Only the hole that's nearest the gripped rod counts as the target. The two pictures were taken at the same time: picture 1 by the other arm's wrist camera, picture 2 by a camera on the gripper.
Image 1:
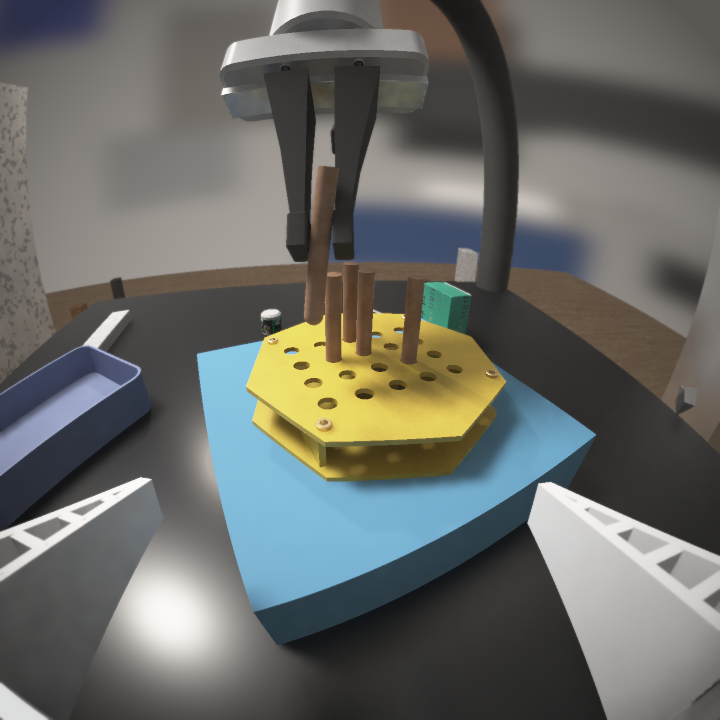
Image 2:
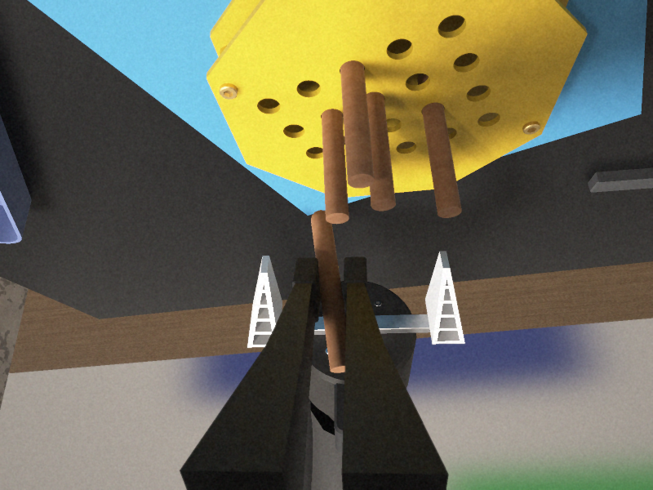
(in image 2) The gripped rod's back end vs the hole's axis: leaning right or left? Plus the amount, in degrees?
Right, 5 degrees
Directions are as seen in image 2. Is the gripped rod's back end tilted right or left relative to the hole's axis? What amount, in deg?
Right, 5 degrees
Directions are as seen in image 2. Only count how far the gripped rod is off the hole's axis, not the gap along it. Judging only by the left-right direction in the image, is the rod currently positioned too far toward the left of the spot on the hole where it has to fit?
No
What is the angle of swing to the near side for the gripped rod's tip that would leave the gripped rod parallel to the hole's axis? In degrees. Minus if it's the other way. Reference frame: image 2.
5
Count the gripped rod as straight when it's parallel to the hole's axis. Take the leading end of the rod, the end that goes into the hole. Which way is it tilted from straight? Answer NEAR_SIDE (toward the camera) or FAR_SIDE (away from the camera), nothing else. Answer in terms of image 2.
FAR_SIDE
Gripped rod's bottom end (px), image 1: [313, 324]
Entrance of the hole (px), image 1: [313, 382]
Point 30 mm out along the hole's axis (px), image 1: [310, 321]
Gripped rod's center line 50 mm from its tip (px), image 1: [324, 202]
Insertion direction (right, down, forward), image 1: [-0.03, 0.87, 0.49]
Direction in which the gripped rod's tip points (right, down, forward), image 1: [-0.12, 0.90, 0.41]
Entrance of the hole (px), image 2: [315, 153]
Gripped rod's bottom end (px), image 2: [319, 211]
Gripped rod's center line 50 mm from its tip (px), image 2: [336, 330]
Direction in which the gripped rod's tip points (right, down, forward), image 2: [-0.12, -0.86, 0.49]
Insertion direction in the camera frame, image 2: [-0.04, -0.91, 0.42]
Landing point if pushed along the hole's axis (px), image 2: [317, 152]
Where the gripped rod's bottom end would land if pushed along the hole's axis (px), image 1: [315, 382]
